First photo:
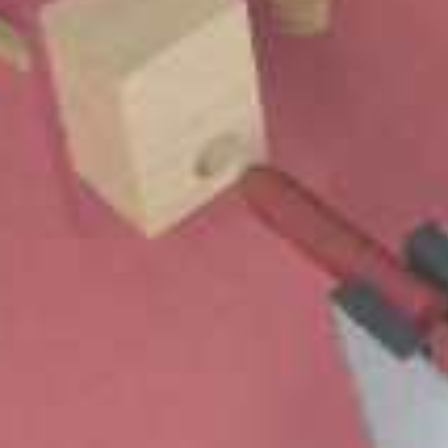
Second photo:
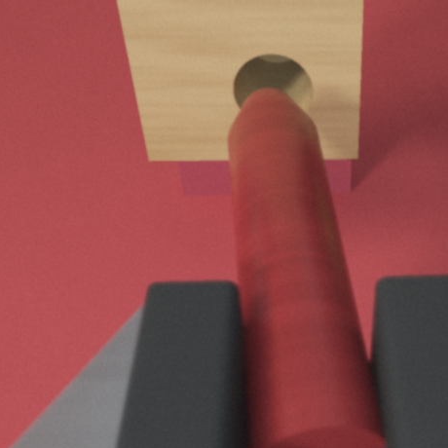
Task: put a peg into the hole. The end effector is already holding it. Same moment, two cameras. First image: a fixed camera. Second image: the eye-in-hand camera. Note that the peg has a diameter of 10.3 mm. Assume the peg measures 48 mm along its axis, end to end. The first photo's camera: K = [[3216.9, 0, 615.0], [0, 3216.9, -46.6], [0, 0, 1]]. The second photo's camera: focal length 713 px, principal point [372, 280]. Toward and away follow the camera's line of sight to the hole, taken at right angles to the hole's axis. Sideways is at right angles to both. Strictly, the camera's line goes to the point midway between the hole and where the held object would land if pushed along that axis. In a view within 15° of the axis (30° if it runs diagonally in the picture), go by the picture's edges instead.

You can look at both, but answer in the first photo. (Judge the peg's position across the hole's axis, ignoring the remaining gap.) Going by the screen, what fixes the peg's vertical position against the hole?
Bring it lower
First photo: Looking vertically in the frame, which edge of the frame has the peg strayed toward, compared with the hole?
The top edge
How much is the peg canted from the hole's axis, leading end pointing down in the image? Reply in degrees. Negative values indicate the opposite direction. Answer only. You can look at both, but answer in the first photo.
4.0
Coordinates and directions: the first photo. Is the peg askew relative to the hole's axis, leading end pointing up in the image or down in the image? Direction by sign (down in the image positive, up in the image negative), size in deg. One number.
4.0
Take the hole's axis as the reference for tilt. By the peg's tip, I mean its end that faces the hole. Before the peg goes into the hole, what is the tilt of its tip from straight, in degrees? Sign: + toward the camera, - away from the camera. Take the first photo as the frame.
+5.2°
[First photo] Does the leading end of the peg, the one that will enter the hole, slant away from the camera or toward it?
toward
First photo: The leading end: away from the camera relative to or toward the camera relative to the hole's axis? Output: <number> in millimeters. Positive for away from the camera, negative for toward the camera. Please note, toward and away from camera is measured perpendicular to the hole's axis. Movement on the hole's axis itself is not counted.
-2.7
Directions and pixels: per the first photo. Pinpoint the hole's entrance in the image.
[216, 155]
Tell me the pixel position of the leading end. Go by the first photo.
[247, 176]
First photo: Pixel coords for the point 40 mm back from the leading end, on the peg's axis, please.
[399, 294]
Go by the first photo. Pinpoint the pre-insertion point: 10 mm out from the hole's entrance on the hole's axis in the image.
[249, 185]
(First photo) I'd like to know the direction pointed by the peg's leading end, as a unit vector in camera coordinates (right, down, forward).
[-0.75, -0.52, 0.40]
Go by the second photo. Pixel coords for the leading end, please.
[269, 111]
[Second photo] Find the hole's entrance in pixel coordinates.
[273, 91]
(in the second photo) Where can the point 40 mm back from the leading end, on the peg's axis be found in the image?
[309, 381]
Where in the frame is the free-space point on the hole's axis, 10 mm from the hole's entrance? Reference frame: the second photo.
[271, 131]
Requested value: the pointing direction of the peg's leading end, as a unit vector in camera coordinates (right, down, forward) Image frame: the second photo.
[-0.18, -0.72, 0.68]
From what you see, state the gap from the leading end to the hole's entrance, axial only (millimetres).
10.3 mm
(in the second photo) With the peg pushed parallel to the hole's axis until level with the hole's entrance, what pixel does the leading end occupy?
[270, 71]
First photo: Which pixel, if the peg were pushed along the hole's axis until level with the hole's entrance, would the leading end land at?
[214, 146]
